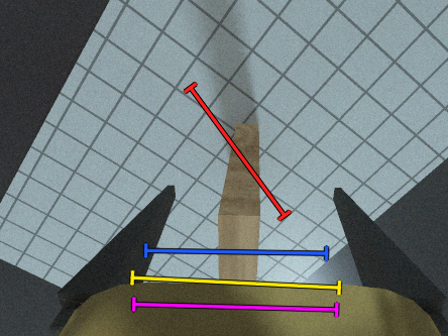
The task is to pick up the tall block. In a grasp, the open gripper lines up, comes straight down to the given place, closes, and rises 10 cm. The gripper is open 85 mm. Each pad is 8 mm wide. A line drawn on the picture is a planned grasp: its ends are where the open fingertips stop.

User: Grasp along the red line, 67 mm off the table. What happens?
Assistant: A finger catches its edge, and pushes it aside.
